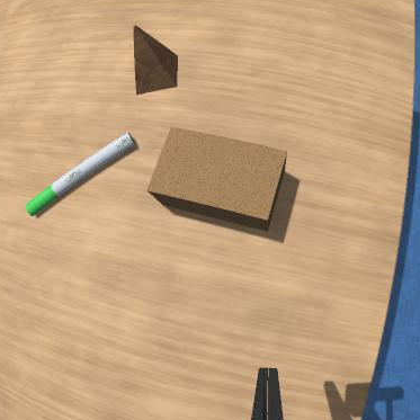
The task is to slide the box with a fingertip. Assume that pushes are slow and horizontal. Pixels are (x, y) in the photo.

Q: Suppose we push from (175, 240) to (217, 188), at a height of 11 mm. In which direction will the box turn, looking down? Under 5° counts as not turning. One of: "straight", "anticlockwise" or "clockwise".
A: straight
